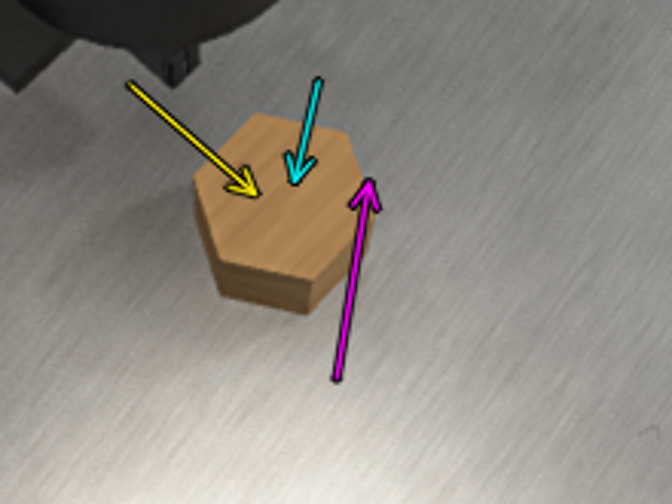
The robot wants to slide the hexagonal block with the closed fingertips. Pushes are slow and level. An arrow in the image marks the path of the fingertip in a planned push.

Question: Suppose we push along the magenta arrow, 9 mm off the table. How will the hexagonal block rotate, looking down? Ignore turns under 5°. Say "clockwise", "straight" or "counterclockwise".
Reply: counterclockwise
